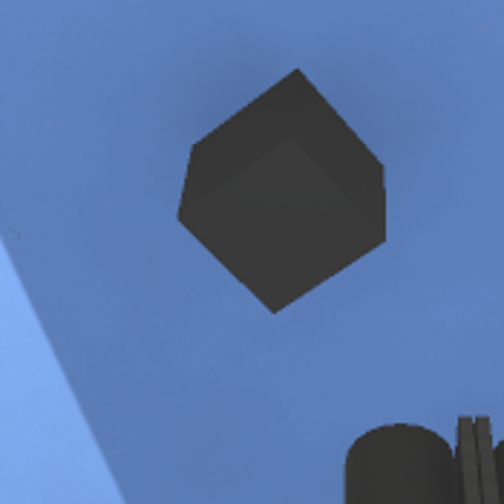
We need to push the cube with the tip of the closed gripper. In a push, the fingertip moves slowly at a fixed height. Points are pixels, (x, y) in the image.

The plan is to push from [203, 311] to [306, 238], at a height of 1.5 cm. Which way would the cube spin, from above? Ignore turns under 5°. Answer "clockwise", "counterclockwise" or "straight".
counterclockwise
